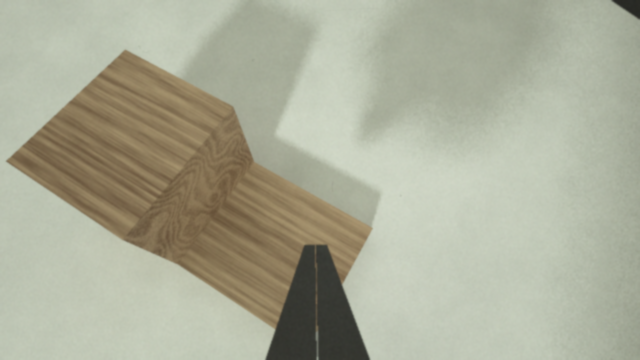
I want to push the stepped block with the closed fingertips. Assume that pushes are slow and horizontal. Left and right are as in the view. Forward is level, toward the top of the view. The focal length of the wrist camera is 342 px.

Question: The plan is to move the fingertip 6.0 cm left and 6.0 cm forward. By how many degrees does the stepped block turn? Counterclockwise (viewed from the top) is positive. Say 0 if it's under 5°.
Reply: 25

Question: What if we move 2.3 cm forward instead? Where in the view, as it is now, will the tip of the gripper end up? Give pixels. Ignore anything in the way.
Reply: [316, 190]

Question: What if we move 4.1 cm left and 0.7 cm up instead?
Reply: [190, 248]
